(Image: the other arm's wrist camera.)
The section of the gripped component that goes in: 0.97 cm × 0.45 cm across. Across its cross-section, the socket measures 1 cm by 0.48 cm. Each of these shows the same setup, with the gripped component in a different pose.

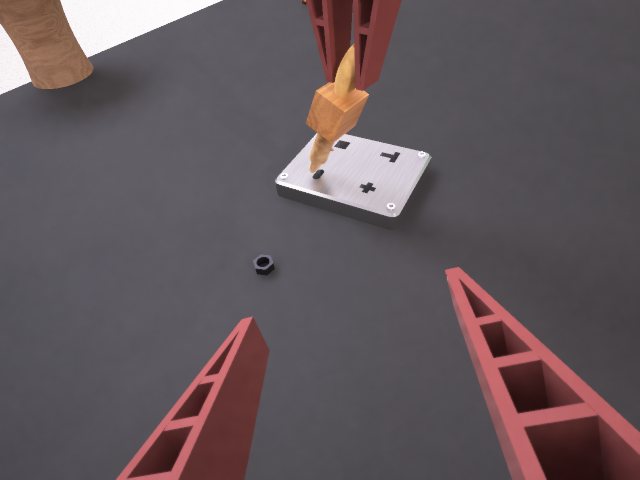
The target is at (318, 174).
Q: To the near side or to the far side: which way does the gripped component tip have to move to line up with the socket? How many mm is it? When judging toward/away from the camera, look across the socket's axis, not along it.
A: Near side, 0.6 mm

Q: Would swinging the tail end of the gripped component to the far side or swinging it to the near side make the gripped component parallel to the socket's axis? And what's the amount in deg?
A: Far side, 12 degrees

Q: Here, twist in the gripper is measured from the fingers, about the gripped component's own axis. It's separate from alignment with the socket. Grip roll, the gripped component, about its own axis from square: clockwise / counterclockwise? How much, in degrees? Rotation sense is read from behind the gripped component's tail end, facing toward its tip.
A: Counterclockwise, 1 degree

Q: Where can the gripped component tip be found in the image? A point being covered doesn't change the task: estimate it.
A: (314, 169)

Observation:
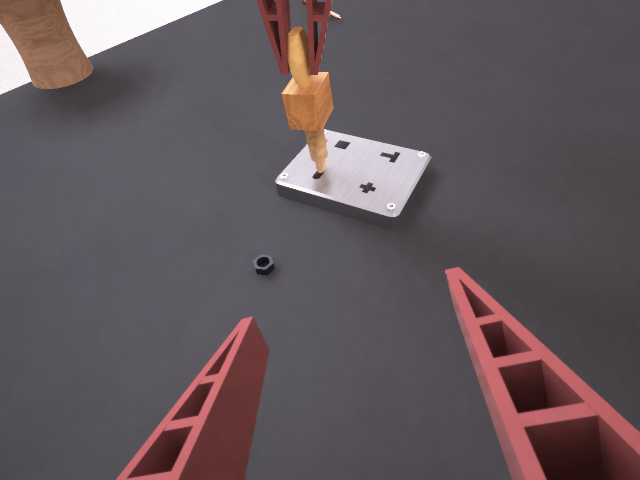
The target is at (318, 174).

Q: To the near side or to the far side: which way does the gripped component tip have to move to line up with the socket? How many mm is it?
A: Near side, 4.1 mm

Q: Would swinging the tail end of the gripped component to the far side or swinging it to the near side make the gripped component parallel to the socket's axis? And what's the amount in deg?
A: Far side, 2 degrees

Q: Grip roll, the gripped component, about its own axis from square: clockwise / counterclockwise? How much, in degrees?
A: Clockwise, 12 degrees

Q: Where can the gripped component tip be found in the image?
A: (321, 168)

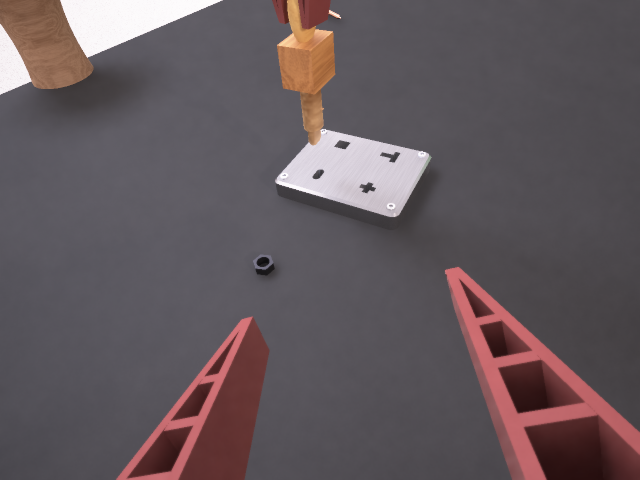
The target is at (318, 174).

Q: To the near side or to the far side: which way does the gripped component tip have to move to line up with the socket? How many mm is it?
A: 0.0 mm

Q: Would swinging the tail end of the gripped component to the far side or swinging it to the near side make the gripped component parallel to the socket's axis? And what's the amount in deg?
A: 0 degrees

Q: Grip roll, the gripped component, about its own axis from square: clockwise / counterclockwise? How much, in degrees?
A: Counterclockwise, 11 degrees

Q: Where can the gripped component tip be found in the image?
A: (315, 141)

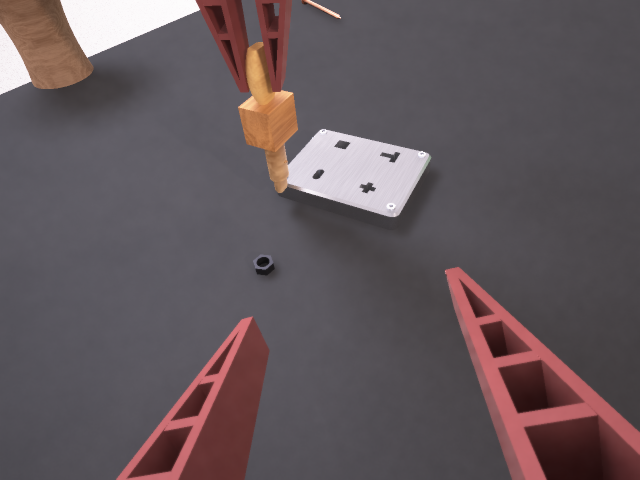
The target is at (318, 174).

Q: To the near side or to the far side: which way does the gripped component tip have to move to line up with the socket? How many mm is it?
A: Far side, 9.6 mm

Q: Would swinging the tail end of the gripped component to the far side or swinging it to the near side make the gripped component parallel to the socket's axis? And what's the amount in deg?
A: 0 degrees

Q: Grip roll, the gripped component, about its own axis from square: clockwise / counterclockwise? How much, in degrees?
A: Clockwise, 23 degrees

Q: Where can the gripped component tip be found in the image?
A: (282, 189)

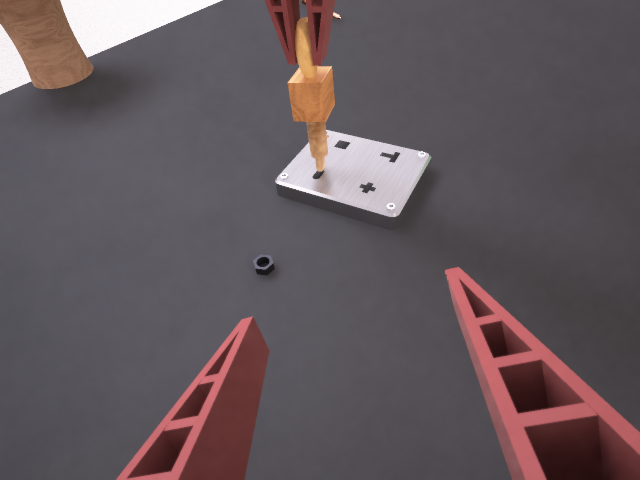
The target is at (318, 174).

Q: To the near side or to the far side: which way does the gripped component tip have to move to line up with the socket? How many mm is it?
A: Near side, 3.3 mm

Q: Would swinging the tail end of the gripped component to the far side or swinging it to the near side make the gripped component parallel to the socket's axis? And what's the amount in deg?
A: Near side, 5 degrees

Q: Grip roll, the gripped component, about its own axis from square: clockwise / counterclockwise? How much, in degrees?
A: 0 degrees

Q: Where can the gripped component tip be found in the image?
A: (321, 168)

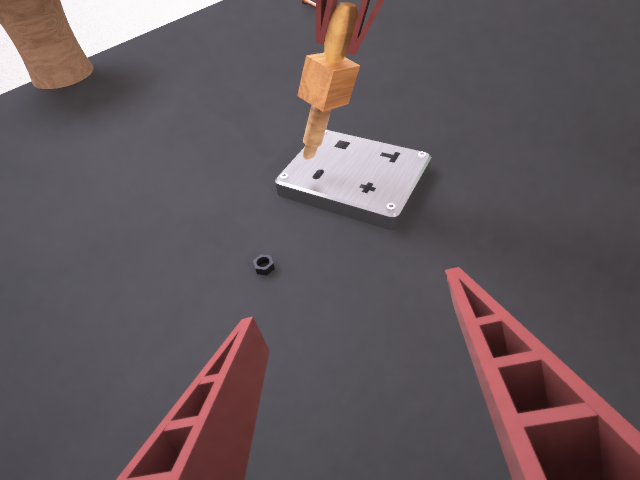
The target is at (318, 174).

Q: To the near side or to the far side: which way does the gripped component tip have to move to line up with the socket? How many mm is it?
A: Near side, 1.4 mm

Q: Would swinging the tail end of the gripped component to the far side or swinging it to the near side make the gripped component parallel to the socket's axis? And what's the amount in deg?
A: Near side, 3 degrees

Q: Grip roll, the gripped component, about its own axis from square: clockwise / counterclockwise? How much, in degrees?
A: Clockwise, 28 degrees

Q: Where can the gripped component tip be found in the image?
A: (308, 156)

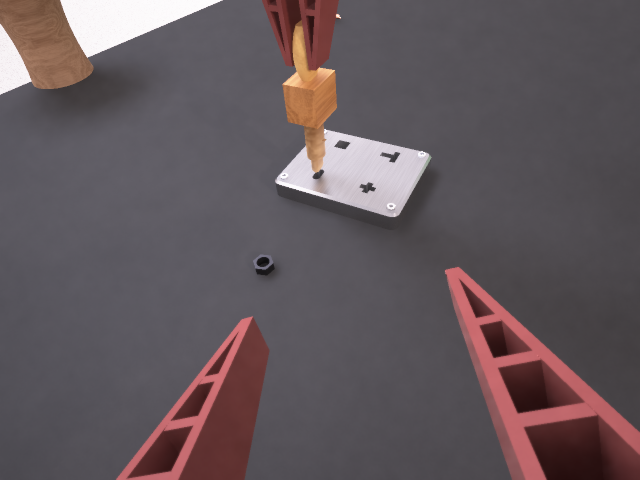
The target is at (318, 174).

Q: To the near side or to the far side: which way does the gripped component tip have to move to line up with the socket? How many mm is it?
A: 0.0 mm

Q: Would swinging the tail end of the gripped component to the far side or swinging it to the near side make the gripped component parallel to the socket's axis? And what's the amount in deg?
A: 0 degrees

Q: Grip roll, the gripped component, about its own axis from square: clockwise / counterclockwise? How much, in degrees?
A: 0 degrees

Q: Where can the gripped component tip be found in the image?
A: (317, 168)

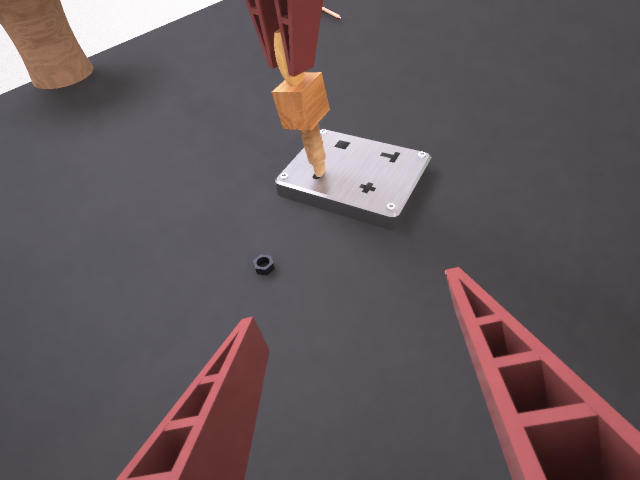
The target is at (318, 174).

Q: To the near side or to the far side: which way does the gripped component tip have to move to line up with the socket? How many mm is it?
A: Far side, 0.8 mm

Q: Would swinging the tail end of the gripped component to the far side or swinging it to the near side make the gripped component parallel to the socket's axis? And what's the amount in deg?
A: Near side, 5 degrees

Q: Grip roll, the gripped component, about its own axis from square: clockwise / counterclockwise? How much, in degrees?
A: Counterclockwise, 18 degrees

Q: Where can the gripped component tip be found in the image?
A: (321, 173)
